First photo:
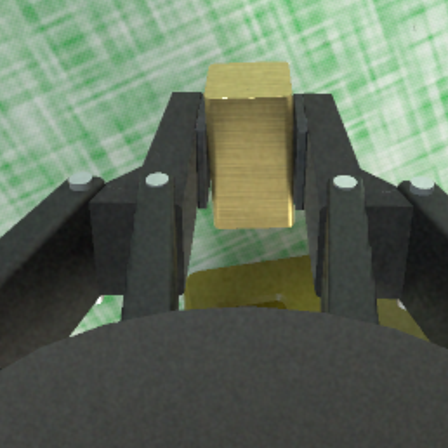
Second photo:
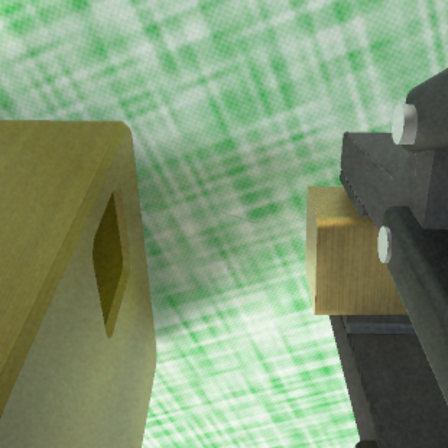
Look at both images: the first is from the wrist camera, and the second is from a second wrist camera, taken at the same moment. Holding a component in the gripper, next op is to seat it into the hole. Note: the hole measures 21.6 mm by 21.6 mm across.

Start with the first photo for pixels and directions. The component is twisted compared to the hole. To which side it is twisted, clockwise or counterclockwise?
Clockwise
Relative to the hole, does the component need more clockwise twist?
No.
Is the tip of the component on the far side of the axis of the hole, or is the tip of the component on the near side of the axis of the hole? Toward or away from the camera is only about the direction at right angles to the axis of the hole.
Far side
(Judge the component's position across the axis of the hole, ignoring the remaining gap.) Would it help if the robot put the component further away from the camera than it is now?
No
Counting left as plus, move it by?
-1 mm
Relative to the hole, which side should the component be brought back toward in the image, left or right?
Right
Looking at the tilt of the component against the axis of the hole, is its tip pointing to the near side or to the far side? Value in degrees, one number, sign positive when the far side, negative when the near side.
1.0
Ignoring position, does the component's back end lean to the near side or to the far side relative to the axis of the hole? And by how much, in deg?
Near side, 1.0°
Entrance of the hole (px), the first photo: (256,327)
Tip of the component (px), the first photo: (253,204)
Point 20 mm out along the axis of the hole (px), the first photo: (256,272)
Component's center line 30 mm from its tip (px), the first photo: (249,105)
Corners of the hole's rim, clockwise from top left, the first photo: (213,306), (282,295), (303,350), (226,363)
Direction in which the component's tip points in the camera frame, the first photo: [0.04, 0.91, 0.41]
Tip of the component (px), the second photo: (310,247)
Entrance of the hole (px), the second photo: (114,258)
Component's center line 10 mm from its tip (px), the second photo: (359,247)
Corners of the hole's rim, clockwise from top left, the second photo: (118,183), (129,265), (109,337), (93,248)
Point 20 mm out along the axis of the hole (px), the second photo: (214,259)
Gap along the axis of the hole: 40 mm
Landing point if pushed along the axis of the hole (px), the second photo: (119,245)
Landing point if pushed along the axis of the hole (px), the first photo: (254,316)
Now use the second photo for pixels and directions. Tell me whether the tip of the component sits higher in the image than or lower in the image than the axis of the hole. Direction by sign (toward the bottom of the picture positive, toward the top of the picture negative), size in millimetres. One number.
-3
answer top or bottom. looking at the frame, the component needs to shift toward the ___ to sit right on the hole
bottom
